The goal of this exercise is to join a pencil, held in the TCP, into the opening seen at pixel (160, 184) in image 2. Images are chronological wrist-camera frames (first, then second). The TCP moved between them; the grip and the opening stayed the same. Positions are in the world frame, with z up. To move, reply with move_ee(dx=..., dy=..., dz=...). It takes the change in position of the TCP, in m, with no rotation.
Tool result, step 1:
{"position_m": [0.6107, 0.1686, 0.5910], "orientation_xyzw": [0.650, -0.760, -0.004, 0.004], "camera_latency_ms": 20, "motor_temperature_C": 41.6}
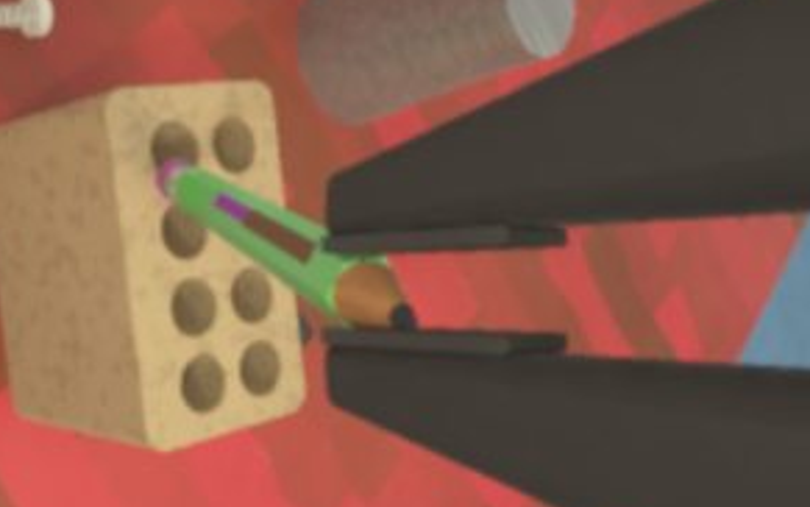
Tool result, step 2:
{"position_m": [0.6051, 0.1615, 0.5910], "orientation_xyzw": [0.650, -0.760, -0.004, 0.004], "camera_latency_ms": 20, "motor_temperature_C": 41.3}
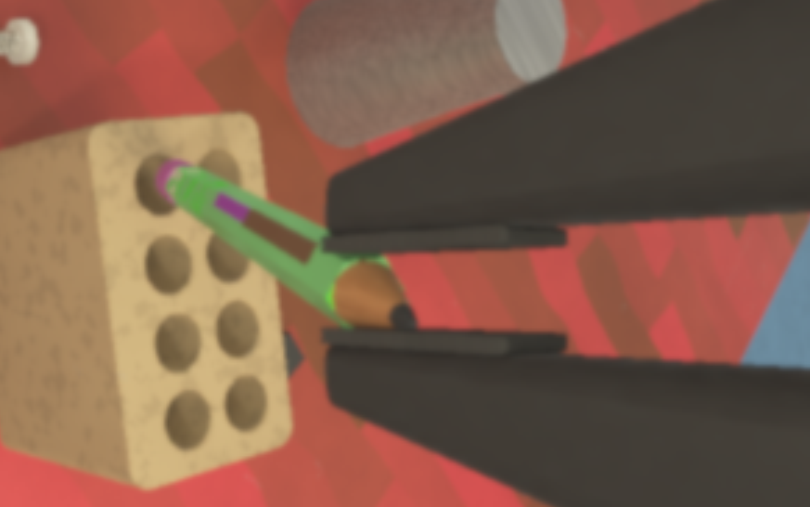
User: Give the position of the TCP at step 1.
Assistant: [0.6107, 0.1686, 0.5910]
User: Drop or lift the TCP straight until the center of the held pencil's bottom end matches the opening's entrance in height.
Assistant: move_ee(dx=0.0000, dy=0.0000, dz=-0.0031)
